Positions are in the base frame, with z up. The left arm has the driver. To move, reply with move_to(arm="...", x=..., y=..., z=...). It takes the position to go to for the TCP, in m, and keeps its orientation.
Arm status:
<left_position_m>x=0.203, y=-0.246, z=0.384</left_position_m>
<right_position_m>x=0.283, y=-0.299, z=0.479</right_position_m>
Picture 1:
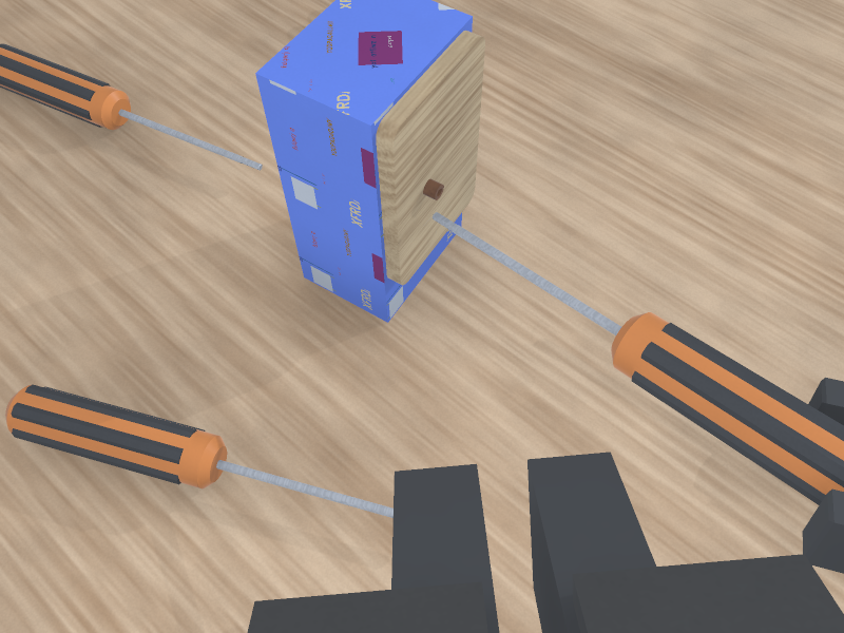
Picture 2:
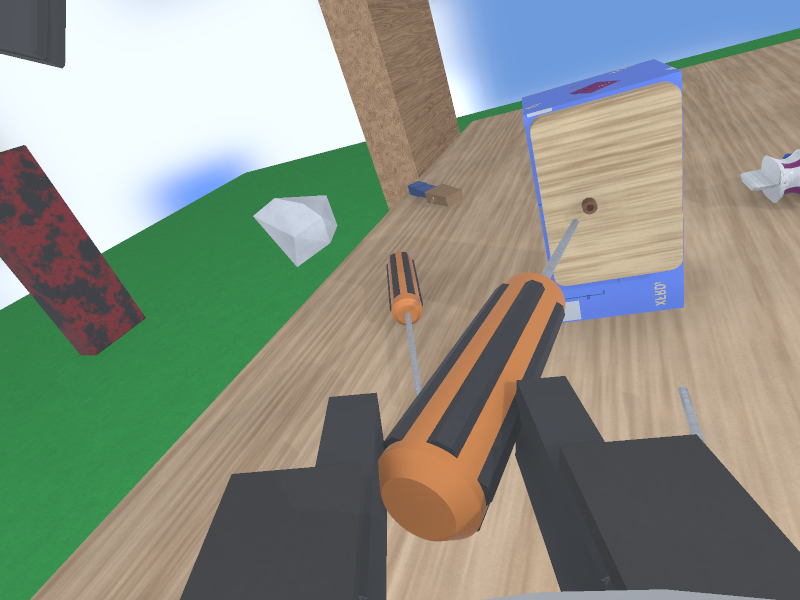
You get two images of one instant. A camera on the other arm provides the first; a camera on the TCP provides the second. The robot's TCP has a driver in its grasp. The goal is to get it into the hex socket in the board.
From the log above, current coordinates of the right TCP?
x=0.283, y=-0.299, z=0.479
